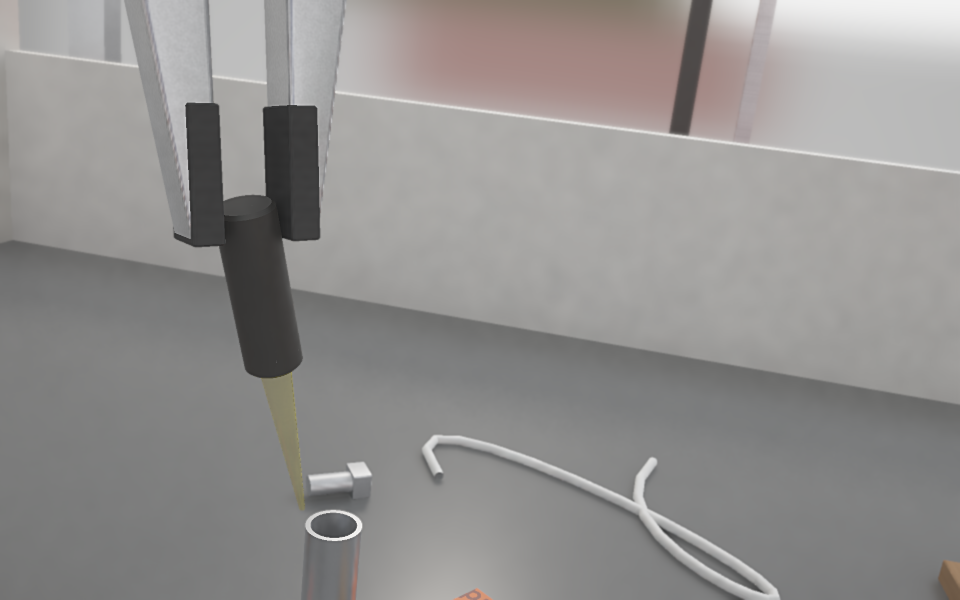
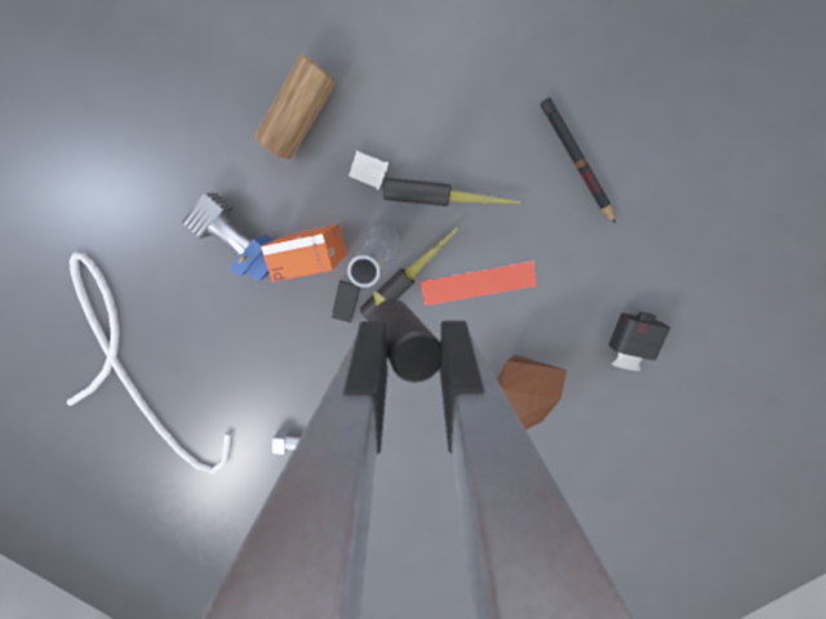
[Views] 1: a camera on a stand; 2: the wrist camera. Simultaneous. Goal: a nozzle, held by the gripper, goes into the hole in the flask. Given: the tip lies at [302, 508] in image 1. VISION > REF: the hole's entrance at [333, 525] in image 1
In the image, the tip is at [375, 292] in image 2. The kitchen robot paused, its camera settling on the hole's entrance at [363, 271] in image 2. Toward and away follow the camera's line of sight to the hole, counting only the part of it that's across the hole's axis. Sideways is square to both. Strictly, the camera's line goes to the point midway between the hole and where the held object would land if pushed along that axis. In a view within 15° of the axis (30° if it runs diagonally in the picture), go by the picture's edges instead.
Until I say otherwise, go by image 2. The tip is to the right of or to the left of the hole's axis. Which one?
Right
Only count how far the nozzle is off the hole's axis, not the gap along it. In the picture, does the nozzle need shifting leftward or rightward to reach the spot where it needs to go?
It needs shifting leftward.
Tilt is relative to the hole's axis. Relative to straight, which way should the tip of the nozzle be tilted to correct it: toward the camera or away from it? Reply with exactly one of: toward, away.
toward
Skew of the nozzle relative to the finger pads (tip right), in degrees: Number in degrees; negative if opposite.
-12.3
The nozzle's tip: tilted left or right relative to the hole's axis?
Left
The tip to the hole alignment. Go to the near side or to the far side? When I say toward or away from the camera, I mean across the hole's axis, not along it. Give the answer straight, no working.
Near side
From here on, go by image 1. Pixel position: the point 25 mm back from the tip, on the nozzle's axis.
[289, 441]
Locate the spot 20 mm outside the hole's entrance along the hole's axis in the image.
[338, 463]
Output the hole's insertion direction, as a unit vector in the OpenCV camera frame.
[-0.11, 0.95, 0.28]
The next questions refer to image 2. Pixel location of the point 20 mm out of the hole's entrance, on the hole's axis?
[357, 281]
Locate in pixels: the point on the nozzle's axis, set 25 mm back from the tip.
[381, 303]
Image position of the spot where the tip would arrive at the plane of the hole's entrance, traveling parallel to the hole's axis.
[375, 292]
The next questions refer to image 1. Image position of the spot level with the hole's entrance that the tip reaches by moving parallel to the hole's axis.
[302, 509]
